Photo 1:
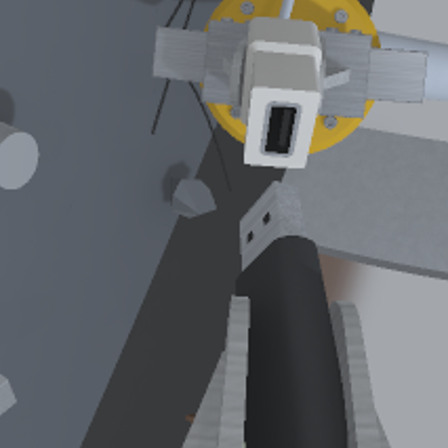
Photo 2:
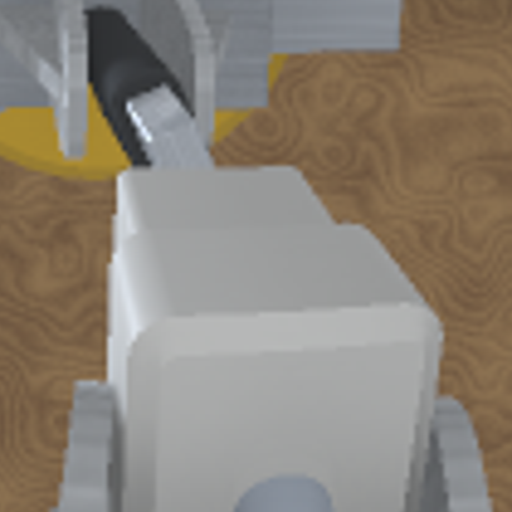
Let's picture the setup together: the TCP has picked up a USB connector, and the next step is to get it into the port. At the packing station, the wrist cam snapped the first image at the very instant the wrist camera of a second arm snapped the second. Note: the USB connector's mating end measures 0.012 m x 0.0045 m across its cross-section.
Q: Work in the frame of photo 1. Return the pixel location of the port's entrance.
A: [280, 130]
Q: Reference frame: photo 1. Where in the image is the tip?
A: [267, 204]
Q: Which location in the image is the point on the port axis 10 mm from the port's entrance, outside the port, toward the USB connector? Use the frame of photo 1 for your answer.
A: [280, 165]
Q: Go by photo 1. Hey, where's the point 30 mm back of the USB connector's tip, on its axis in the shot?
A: [287, 371]
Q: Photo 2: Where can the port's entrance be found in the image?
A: [204, 296]
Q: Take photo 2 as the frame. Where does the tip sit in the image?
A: [196, 186]
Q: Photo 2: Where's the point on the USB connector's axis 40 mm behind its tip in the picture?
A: [116, 70]
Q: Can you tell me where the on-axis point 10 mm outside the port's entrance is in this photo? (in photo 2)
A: [185, 242]
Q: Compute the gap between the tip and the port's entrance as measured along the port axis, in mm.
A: 21 mm
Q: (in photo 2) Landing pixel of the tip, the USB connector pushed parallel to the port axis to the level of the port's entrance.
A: [237, 284]
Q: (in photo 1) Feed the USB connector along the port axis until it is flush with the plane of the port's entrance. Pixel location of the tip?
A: [268, 126]
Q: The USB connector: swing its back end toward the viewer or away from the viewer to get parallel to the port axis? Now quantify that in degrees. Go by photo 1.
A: toward, 1°
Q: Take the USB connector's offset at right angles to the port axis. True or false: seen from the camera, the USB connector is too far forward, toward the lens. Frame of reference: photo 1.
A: True
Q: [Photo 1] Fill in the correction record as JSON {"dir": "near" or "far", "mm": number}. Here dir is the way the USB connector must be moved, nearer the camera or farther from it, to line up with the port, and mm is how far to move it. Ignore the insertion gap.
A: {"dir": "far", "mm": 1}
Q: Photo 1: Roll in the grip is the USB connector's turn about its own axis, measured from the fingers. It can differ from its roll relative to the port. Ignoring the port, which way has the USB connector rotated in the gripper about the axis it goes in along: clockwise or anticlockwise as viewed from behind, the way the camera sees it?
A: clockwise
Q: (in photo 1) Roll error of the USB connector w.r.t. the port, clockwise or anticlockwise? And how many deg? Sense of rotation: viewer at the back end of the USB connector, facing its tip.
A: clockwise, 24°
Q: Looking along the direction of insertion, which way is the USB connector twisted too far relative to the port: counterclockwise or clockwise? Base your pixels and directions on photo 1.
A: clockwise
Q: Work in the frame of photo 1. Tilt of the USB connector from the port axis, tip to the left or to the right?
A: left
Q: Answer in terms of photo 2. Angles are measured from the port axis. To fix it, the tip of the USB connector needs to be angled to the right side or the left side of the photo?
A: It needs to be angled to the left side.
